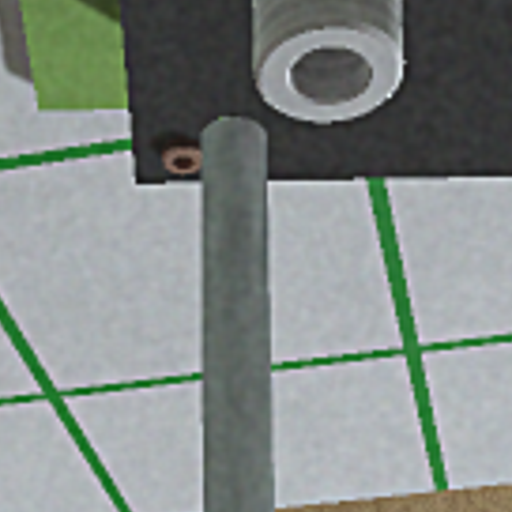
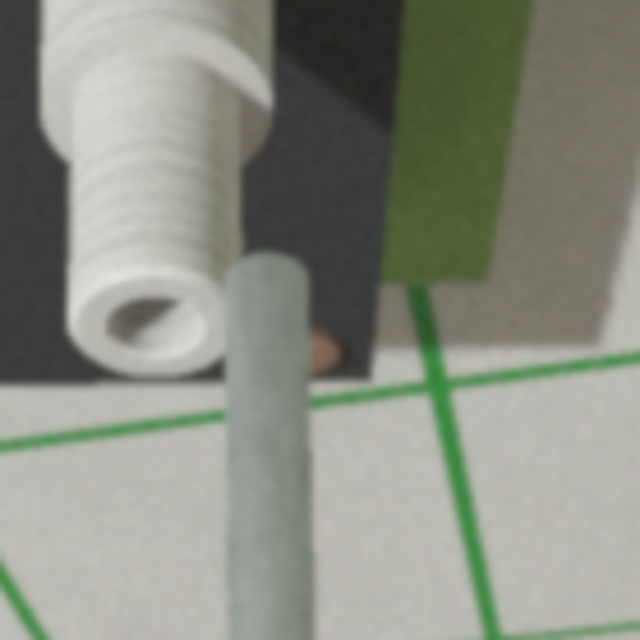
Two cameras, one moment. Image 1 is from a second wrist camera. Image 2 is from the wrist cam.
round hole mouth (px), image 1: [329, 76]
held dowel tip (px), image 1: [233, 130]
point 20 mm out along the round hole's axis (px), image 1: [338, 334]
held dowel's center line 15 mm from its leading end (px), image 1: [236, 314]
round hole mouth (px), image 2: [155, 328]
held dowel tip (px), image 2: [266, 270]
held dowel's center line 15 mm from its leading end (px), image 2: [269, 502]
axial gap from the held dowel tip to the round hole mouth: 0.1 mm
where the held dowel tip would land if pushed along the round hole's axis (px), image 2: [266, 268]
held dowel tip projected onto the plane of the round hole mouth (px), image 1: [233, 128]

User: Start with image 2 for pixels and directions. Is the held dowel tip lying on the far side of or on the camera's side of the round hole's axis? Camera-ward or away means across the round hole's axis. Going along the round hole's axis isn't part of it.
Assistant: camera's side

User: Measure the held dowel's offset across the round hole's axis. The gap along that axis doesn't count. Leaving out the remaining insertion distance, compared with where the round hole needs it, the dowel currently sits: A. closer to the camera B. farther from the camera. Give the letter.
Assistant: A

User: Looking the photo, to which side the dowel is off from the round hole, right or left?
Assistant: Right

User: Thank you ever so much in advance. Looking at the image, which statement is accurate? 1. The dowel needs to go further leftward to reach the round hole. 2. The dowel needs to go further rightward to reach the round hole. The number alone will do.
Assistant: 1

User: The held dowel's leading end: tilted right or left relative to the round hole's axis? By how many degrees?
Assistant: 0°
